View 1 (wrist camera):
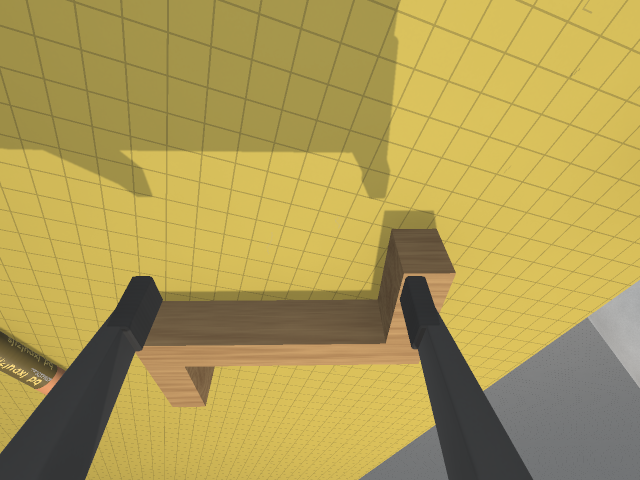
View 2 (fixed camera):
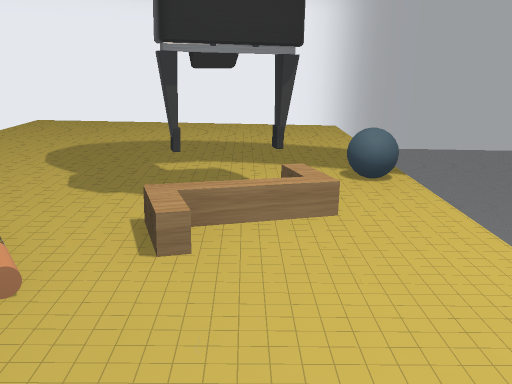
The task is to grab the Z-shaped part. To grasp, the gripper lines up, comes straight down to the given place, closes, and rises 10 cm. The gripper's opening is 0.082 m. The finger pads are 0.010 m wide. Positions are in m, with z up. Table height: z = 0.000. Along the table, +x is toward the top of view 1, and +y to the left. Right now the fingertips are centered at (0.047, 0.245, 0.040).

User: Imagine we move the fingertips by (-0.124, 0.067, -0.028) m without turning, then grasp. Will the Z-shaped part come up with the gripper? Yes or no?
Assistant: Yes
